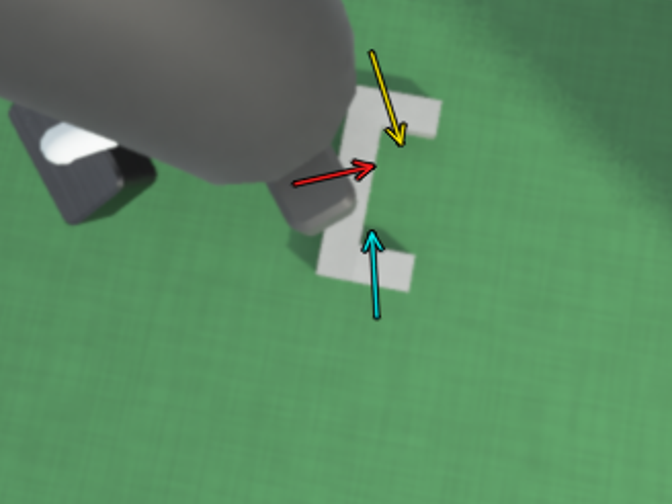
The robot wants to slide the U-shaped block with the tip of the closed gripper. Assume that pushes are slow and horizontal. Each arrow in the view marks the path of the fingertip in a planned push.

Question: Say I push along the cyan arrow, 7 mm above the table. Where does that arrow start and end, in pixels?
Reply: From [376, 317] to [372, 233]

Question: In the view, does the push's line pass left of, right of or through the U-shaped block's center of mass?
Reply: Through it

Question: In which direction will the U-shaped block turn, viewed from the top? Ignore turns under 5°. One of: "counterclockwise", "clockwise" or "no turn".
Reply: no turn
